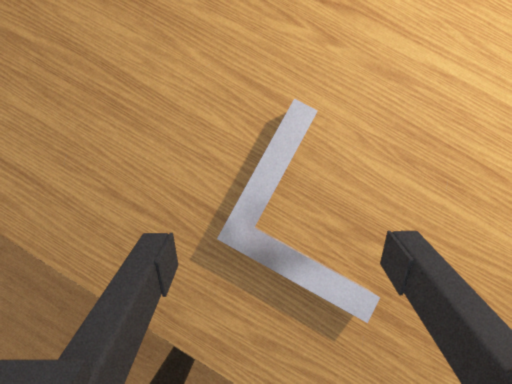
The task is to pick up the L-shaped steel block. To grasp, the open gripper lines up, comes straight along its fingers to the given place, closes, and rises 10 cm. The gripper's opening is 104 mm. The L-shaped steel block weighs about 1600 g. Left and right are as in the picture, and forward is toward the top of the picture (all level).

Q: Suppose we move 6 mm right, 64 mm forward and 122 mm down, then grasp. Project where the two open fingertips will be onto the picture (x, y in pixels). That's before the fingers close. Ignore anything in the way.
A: (221, 166) and (329, 164)

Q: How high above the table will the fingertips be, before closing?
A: 22 mm

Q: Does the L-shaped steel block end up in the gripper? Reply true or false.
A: false

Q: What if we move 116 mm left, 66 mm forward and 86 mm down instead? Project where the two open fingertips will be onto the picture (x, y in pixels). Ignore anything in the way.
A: (72, 157) and (194, 155)

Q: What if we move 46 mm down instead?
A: (197, 240) and (351, 239)

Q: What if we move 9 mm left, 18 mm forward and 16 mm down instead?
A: (170, 213) and (353, 211)

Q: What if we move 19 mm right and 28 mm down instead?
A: (222, 243) and (393, 241)
